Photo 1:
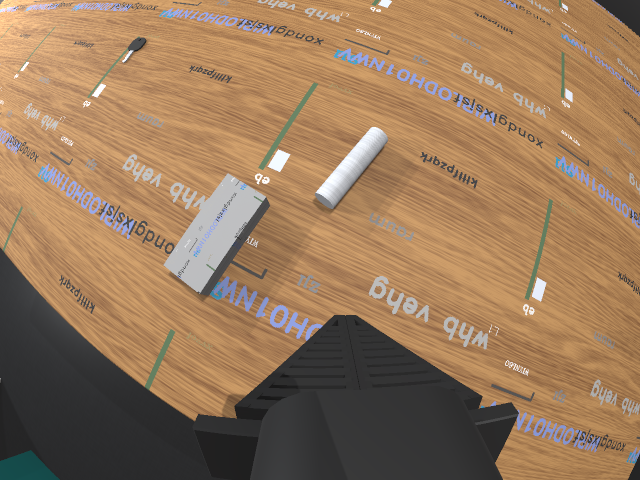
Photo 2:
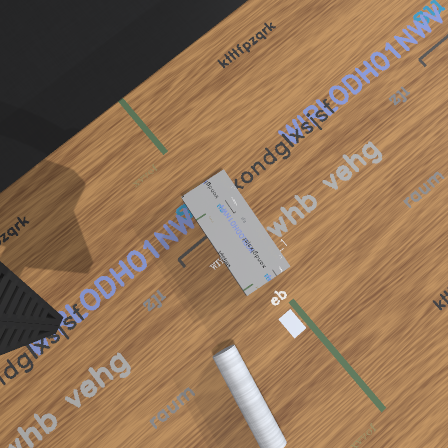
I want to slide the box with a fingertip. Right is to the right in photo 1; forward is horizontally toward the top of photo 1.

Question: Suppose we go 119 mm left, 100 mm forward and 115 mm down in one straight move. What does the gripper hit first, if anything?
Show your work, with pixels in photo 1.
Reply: Path of the gripper's tip: [344, 323] to [202, 203]
Height above the table: 126 mm to 11 mm
After 171 mm, a finger hits the box at [214, 216].
Answer: The box
